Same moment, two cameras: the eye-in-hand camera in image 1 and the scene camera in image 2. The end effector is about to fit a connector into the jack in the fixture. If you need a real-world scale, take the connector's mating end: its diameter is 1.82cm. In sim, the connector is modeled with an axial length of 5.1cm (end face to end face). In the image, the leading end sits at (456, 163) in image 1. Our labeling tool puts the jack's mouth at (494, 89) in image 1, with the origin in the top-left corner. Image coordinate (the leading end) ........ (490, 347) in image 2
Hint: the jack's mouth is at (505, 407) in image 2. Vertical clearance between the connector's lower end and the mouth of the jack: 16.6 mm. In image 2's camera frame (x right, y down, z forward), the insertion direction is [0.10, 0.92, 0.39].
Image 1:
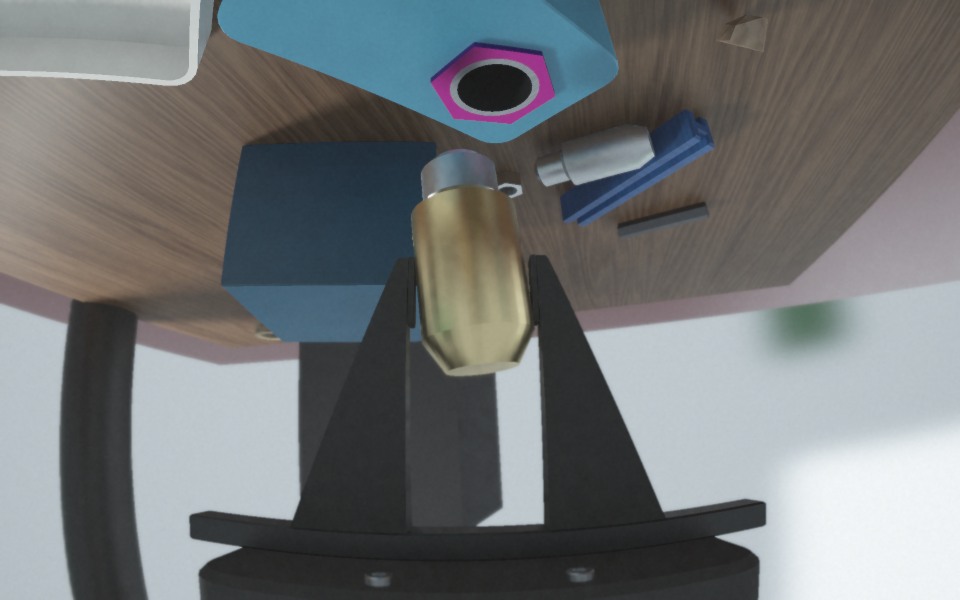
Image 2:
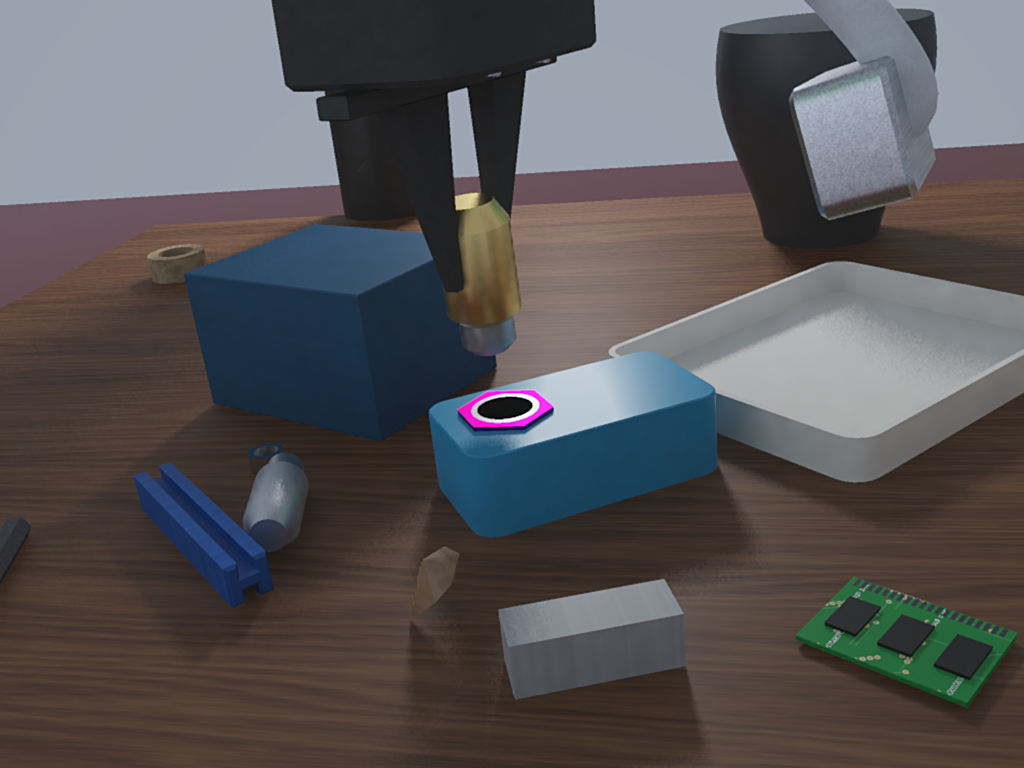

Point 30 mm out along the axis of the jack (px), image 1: (503, 192)
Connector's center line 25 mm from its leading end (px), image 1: (468, 256)
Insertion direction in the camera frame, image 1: [-0.05, -0.96, 0.28]
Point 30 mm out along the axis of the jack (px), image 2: (495, 321)
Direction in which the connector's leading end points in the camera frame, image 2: [0.13, 0.88, 0.45]
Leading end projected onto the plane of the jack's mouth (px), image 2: (495, 393)
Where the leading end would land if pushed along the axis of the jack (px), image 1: (455, 111)

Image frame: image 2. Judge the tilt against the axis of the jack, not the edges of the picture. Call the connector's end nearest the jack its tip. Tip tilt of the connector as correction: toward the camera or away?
As correction, the tip should be tilted 4° toward the camera.

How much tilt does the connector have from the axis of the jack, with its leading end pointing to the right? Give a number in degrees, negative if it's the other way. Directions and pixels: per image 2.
+2

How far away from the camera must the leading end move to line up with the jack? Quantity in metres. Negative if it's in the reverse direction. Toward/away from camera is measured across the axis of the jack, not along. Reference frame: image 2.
-0.013
